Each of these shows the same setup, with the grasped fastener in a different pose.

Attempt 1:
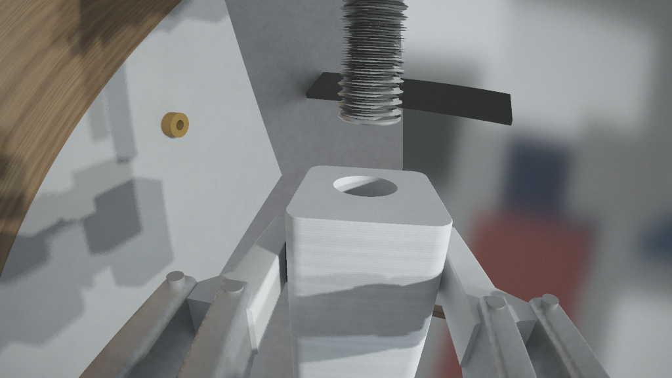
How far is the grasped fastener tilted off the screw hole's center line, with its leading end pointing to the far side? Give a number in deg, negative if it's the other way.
6
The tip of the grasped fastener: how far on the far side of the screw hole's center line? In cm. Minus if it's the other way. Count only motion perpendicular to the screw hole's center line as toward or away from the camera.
-0.01
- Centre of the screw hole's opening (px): (365, 185)

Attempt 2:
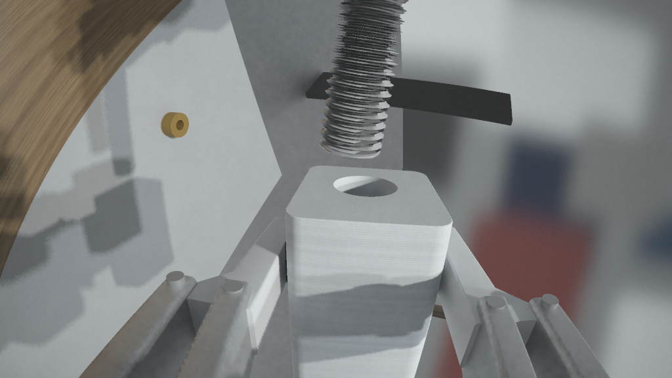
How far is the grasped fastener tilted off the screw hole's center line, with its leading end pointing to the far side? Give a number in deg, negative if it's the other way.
7
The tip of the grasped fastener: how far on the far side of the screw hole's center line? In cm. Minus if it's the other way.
0.02
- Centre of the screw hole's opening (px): (365, 185)

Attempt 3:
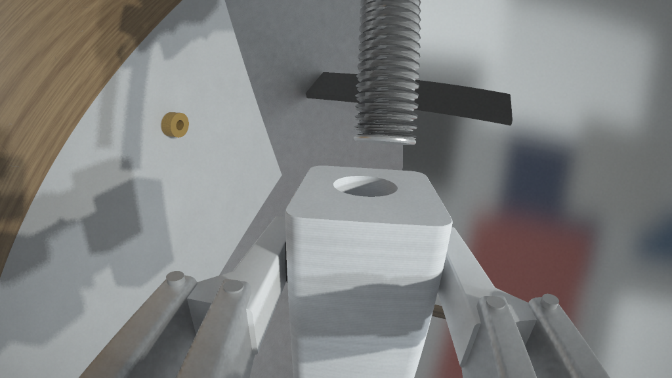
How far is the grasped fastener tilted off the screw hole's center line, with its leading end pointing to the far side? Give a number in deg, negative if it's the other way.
-13
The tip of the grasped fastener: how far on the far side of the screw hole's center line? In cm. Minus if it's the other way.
-0.12
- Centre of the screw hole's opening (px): (365, 185)

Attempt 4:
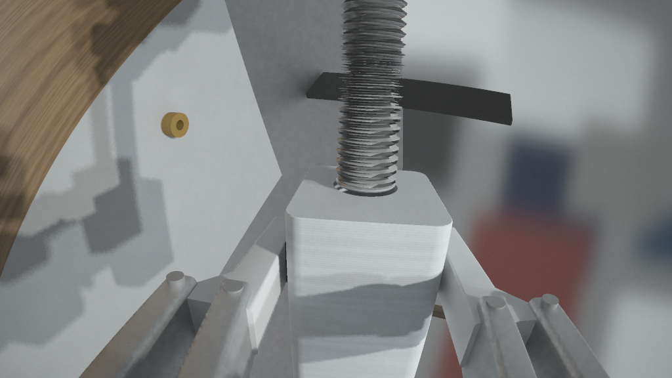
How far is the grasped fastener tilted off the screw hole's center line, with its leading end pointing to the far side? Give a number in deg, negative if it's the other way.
0
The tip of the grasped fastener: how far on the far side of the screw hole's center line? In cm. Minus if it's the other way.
-0.02
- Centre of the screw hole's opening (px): (365, 185)

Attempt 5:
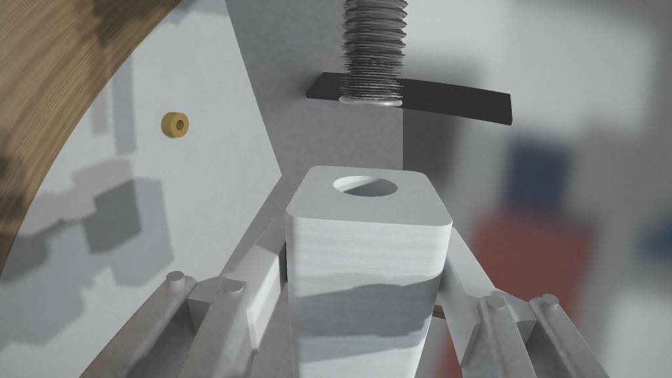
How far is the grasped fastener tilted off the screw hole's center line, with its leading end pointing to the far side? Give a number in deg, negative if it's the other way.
0
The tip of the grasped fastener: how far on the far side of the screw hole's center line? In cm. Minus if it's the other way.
0.00
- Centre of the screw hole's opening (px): (365, 185)

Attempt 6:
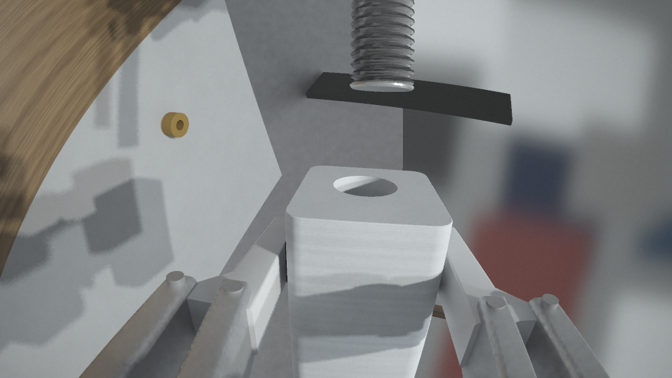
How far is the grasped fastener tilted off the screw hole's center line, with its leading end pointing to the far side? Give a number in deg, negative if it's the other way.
-7
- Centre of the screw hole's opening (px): (365, 185)
